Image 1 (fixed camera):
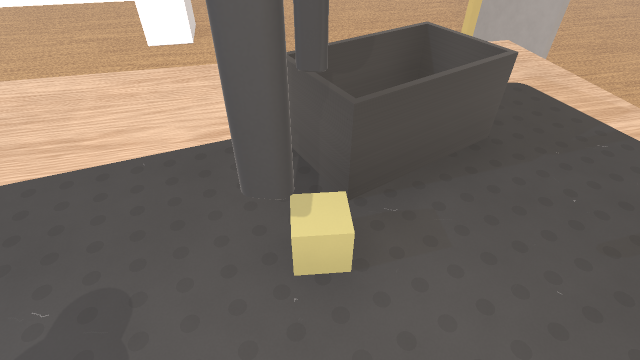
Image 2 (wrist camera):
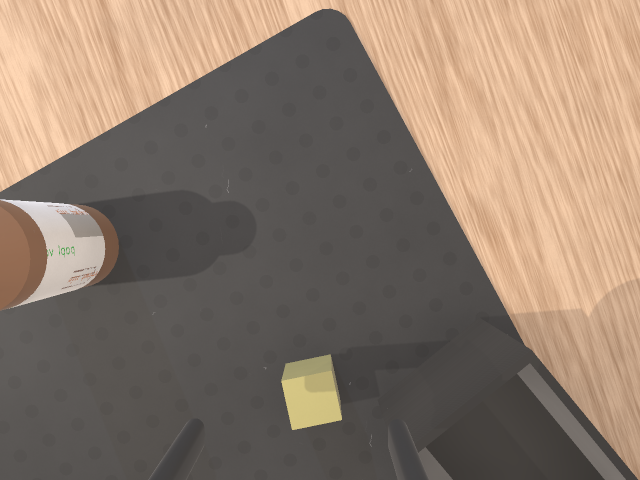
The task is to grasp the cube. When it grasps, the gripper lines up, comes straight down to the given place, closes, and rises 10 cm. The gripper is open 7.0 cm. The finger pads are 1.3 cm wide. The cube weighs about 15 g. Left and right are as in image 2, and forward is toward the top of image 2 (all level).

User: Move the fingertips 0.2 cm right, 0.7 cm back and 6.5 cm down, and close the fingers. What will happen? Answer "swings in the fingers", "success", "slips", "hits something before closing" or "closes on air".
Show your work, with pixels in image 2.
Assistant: Open fingertips: [242, 386] and [372, 387]
Their height above the table: 1.0 cm
Way in: clear.
The fingers overlap it by 1.5 cm from their tips.
Width at the pads: 2.6 cm
Once gripped, the pads press on it about 10° from head-on.
Weight: about 15 g
Center of mass: [312, 390], 0.1 cm horizontally from the middle of where it's gripped
The pads can hold that.
Answer: success
